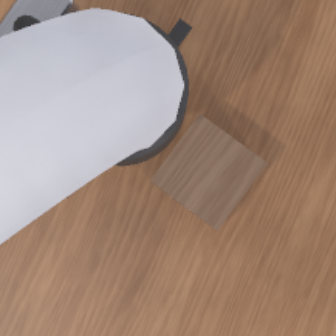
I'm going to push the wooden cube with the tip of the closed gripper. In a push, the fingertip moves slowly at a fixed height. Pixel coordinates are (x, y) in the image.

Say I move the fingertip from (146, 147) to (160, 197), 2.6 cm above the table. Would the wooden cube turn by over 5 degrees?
Yes

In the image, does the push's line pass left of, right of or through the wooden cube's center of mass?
Left of it

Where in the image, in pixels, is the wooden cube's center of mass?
(207, 173)

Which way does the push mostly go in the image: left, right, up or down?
down
